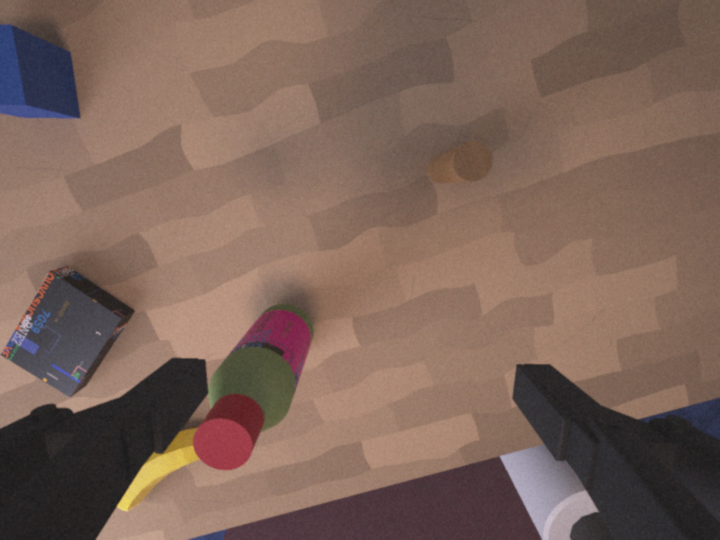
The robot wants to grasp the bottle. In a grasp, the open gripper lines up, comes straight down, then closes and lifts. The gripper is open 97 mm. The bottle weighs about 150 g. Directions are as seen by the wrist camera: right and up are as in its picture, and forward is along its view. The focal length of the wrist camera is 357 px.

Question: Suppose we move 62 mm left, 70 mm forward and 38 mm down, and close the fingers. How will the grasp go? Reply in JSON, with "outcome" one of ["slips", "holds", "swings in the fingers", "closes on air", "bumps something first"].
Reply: {"outcome": "holds"}

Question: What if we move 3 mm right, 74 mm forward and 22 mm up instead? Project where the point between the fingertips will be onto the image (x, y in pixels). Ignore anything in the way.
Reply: [366, 293]

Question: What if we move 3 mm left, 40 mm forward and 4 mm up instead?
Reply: [353, 339]

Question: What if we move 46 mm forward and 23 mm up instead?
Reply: [360, 295]

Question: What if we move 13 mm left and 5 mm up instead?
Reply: [318, 363]
